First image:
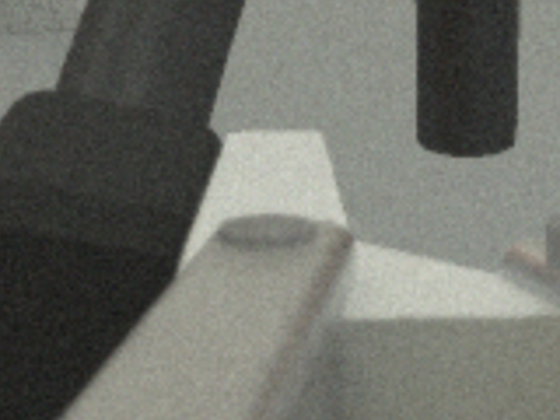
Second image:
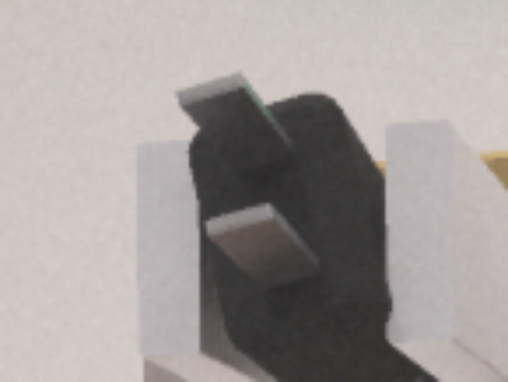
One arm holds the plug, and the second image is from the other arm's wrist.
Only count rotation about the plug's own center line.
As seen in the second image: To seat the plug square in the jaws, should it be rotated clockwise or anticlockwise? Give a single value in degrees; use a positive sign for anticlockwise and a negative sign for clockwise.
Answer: -13.0
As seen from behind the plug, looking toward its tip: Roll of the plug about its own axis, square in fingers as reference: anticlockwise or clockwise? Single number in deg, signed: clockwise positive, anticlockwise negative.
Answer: 13.0
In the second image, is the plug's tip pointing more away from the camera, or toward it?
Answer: toward
